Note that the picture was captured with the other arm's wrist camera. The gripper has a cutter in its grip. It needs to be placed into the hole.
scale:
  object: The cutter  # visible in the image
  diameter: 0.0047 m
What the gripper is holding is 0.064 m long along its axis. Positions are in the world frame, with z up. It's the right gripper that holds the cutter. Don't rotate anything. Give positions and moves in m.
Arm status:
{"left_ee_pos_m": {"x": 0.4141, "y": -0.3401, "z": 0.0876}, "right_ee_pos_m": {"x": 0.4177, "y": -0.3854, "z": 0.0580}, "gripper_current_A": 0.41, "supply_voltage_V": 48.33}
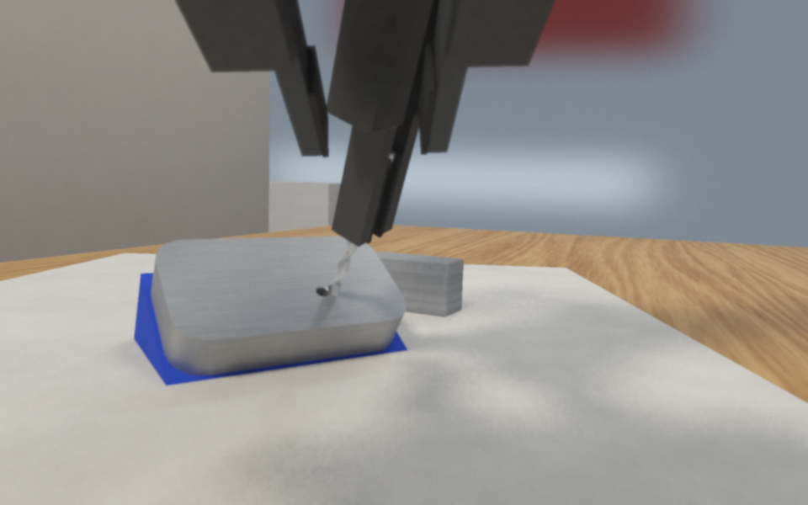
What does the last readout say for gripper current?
0.41 A
